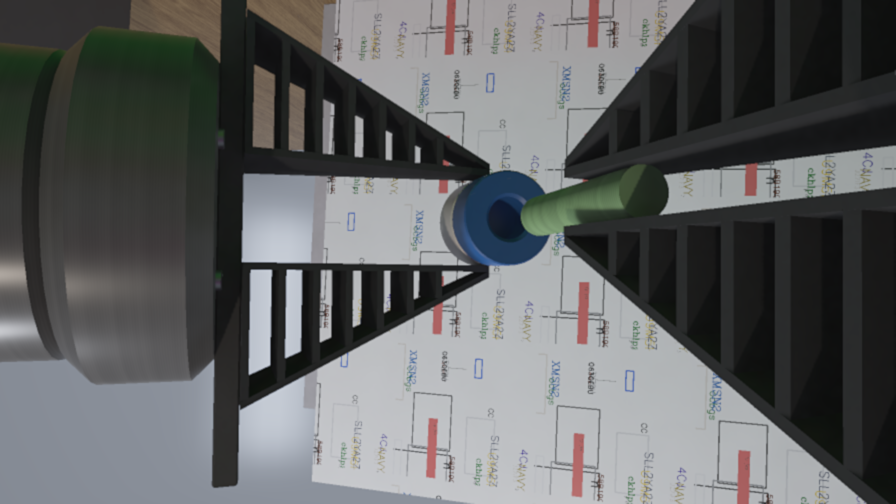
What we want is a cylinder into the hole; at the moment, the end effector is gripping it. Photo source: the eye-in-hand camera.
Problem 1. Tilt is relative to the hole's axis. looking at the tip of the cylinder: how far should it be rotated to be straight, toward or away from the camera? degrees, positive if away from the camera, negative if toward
-4°
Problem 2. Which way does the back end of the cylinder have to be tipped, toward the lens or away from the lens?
Away from the lens
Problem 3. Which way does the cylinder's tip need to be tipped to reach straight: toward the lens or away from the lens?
Toward the lens, by 4°.
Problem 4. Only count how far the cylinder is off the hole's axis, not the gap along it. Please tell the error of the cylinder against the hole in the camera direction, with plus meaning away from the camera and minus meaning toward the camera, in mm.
-1.4 mm
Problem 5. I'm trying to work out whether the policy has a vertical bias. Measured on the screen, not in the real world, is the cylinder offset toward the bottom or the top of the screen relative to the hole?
Bottom
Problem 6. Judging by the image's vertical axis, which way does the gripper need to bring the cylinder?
Up
